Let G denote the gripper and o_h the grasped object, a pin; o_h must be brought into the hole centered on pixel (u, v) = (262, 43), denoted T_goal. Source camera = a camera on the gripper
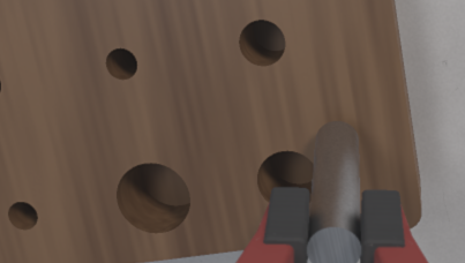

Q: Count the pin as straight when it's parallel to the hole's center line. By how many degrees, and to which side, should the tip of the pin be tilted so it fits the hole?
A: 3.6° to the right

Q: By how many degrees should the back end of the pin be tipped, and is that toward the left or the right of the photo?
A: 3.6°, toward the left.

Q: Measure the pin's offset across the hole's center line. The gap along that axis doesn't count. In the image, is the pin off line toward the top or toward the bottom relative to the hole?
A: Toward the bottom

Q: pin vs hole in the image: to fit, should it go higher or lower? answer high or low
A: high

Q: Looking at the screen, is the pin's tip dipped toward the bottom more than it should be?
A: No

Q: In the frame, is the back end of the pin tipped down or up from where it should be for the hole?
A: down

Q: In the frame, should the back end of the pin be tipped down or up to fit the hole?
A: up

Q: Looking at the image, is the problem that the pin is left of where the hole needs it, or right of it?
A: It's right of it.

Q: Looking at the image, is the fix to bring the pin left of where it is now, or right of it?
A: The fix is to bring it left.

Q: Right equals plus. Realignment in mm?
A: -19.6 mm
